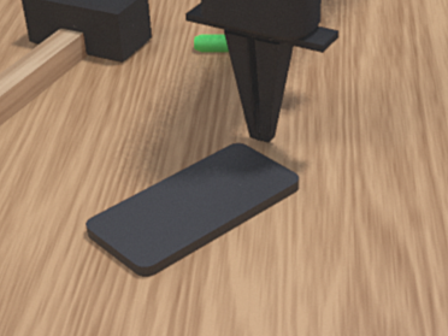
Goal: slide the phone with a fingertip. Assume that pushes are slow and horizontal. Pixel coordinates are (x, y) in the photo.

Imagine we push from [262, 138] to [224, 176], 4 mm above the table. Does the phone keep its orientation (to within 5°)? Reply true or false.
true
